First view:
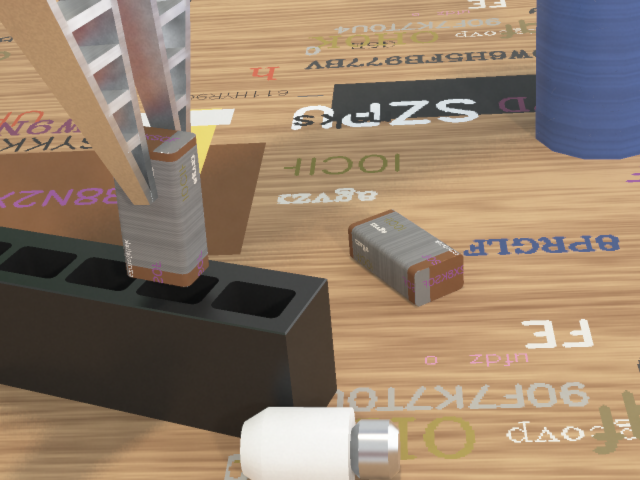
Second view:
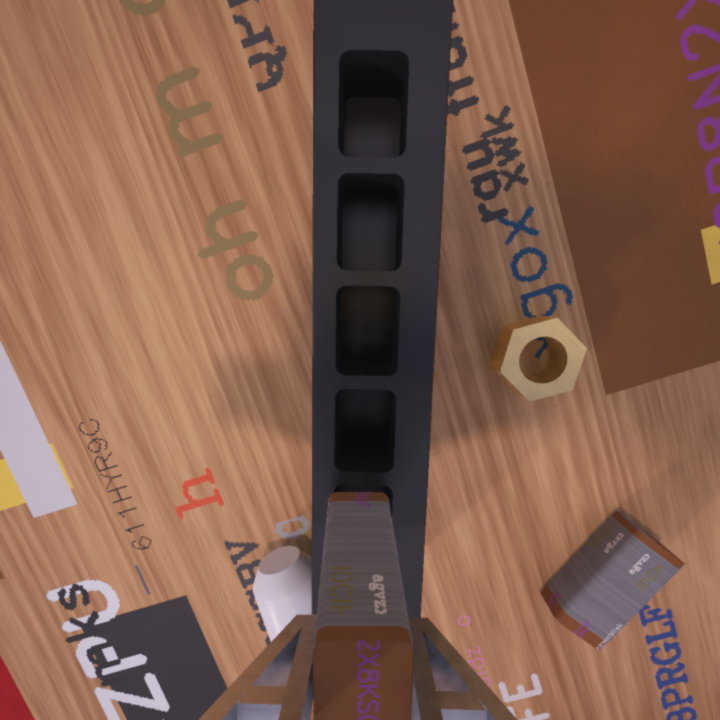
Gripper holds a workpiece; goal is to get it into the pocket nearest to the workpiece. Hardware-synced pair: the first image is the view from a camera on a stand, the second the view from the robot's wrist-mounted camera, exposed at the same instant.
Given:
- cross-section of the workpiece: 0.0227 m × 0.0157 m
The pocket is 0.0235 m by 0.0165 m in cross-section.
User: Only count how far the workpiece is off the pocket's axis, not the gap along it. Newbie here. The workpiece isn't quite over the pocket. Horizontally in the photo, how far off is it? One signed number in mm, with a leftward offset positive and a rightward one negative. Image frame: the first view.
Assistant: +2.0 mm
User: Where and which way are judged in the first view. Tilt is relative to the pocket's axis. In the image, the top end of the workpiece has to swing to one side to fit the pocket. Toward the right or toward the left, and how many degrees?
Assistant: Toward the left, 2.3°
